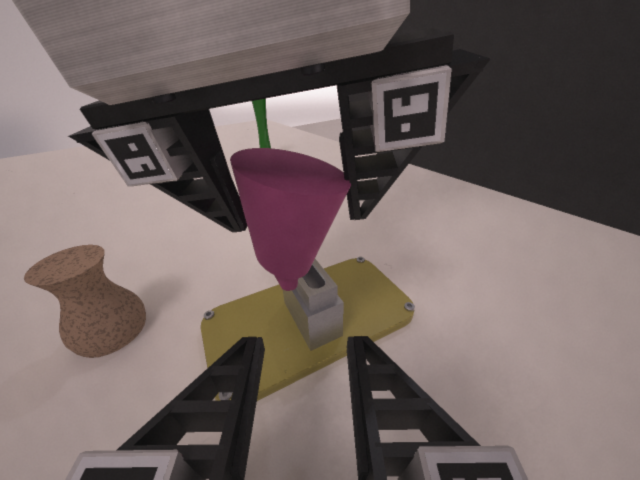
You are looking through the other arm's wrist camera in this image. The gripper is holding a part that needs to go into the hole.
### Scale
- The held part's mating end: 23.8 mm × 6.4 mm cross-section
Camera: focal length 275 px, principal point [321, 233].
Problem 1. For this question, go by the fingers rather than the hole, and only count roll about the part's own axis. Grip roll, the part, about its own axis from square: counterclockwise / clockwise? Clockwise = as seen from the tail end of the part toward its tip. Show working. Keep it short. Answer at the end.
Across its tip, its midline runs from [273, 274] to [287, 272]
Square in the fingers, that would run from [273, 272] to [288, 274]
So it's rolled about 34° counterclockwise
=> Counterclockwise
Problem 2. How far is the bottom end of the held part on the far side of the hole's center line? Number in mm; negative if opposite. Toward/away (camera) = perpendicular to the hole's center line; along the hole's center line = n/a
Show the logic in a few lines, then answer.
Tip at [281, 273], hole at [308, 270]
Gap along the axis ≈ 11.4 mm
Pushed straight in, it lands at [283, 293]
Its miss has a component of 19.7 px to the near side
Scale that way ≈ 1.5 px/mm
Offset = 19.7 / 1.5 = 13.1 mm
=> -13.1
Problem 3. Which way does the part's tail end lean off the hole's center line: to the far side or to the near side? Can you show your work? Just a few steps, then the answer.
If it were straight, the part would be seen about 50° from end-on
It's seen about 54° from end-on
Its tail end leans 54 - 50 = 4° to the far side, so its tip points to the near side
=> Far side
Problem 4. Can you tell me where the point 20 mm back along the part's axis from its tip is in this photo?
[283, 230]
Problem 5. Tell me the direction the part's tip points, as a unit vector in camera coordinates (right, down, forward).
[-0.12, 0.88, 0.46]
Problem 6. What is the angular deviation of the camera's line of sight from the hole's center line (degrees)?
50
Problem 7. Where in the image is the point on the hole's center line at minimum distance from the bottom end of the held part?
[306, 251]
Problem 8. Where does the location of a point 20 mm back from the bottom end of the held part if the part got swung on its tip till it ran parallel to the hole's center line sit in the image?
[275, 232]
